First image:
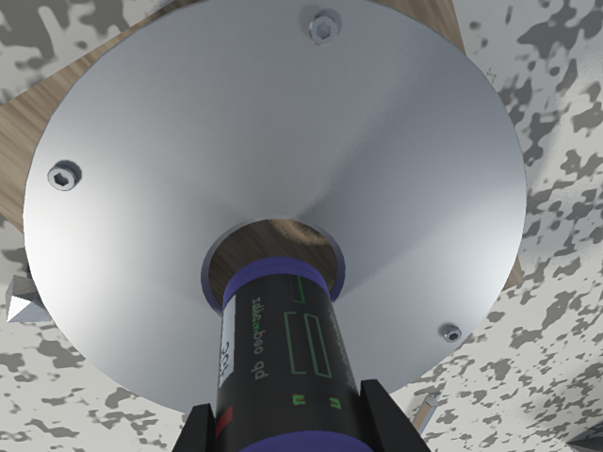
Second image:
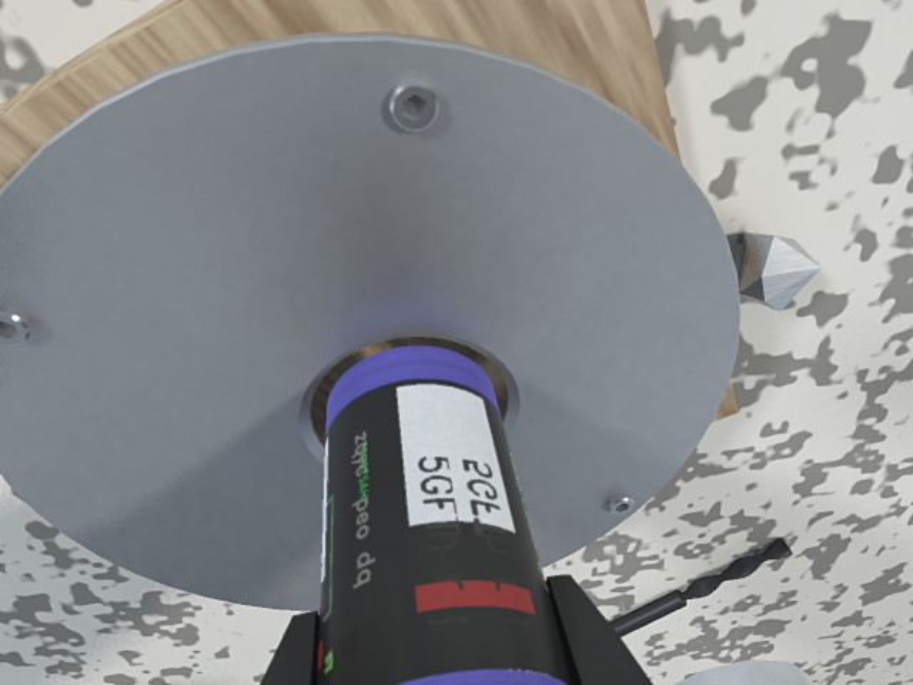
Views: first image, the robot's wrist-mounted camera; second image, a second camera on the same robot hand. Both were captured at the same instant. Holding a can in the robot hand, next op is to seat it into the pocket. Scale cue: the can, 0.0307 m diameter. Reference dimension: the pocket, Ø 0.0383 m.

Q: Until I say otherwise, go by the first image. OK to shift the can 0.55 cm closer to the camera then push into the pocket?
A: Yes. It's already straight, so go ahead.
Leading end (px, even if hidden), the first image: (275, 296)
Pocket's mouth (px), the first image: (274, 278)
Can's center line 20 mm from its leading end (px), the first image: (281, 346)
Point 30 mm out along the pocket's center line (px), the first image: (283, 357)
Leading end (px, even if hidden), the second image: (411, 402)
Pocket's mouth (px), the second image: (412, 418)
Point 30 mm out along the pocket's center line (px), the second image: (428, 561)
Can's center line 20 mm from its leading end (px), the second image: (421, 491)
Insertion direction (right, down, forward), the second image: [-0.14, -0.64, 0.76]
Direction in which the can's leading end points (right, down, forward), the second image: [-0.14, -0.64, 0.76]
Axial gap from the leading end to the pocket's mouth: 0.10 cm
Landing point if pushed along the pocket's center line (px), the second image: (411, 398)
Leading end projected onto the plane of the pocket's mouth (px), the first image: (275, 293)

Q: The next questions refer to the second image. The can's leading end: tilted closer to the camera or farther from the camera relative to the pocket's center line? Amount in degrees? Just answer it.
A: 0°
